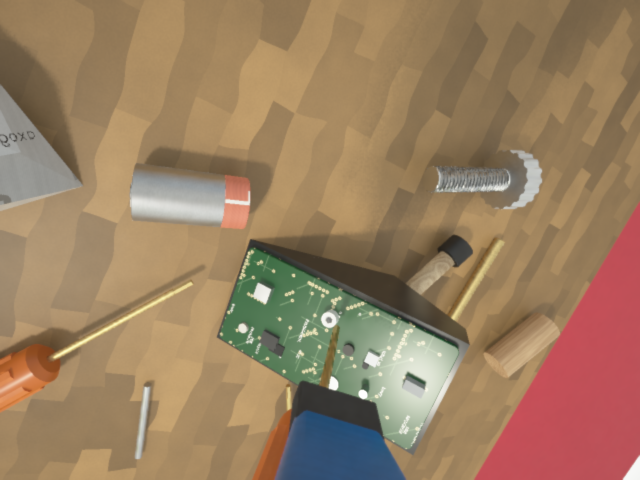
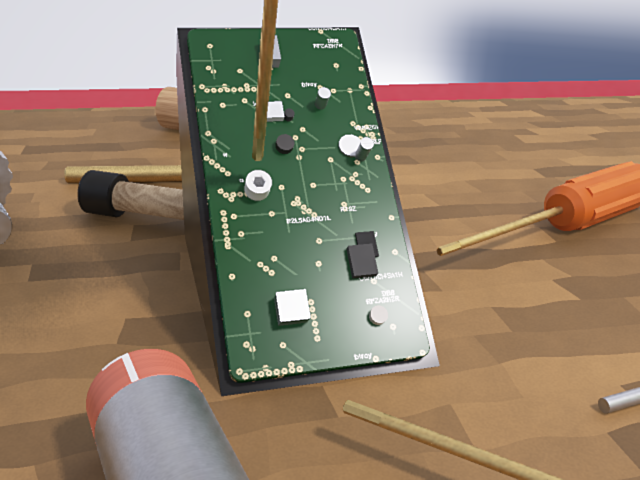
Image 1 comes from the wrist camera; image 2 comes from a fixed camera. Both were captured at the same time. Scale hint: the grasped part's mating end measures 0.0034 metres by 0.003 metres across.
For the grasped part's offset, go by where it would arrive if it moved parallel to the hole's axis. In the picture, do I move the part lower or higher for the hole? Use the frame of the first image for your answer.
Move it higher in the picture.

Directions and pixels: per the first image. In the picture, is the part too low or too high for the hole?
It's too low in the picture.

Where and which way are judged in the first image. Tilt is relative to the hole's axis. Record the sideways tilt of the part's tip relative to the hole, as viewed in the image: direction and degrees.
Left, 12°

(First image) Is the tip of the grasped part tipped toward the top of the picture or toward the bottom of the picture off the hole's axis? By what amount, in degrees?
Up, 3°

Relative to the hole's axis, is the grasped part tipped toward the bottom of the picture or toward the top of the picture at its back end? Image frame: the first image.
Down

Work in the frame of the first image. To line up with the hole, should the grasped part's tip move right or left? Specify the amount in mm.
Left, 5.5 mm

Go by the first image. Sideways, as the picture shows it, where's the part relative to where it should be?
Too far right

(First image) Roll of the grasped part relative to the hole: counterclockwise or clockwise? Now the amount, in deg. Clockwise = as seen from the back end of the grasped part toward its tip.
Counterclockwise, 1°
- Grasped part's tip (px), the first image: [336, 327]
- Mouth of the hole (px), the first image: [328, 320]
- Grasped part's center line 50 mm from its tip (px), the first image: [325, 382]
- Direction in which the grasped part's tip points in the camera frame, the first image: [0.13, -0.12, 0.98]
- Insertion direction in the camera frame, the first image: [0.33, -0.07, 0.94]
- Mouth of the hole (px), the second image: [258, 181]
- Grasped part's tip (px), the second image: [257, 157]
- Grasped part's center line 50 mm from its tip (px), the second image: [269, 19]
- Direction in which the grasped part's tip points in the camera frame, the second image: [-0.13, 0.57, 0.81]
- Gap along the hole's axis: 4.4 mm
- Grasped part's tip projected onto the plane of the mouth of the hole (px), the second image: [255, 164]
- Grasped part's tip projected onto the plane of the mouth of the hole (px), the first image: [339, 325]
